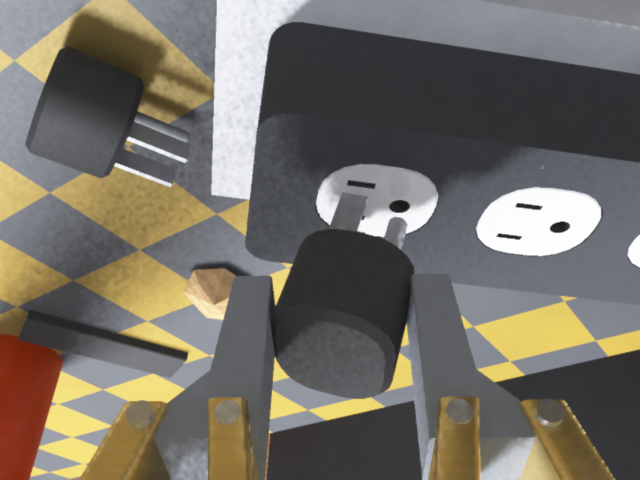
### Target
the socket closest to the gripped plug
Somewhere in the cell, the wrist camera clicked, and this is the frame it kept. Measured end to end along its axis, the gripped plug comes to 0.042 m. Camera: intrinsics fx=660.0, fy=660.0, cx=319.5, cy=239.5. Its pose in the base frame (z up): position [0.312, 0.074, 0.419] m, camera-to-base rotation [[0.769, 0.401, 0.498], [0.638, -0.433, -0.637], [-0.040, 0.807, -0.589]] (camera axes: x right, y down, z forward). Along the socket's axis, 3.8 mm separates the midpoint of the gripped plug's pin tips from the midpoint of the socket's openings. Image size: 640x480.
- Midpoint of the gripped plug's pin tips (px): [375, 217]
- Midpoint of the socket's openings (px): [376, 203]
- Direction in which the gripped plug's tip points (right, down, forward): [0.28, -0.72, 0.63]
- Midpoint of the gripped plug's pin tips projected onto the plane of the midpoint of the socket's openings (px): [374, 205]
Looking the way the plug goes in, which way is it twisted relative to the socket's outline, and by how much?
Counterclockwise, 11°
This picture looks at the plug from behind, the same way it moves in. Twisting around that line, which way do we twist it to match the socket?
Clockwise.
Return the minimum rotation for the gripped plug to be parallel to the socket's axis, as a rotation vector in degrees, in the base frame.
[-5, 14, 0]
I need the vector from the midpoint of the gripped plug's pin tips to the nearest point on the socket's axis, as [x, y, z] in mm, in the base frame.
[-0.3, 0.9, 0.0]
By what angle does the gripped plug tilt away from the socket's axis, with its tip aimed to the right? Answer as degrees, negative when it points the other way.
13
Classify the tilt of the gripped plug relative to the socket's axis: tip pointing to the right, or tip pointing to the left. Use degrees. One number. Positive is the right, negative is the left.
13
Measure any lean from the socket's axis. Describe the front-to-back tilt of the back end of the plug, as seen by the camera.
Leaning toward the camera
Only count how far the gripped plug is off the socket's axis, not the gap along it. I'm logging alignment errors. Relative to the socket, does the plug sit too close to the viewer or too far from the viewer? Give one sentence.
It sits too far from the viewer.
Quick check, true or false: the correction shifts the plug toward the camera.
True
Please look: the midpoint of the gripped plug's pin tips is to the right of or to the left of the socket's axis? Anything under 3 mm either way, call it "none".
none
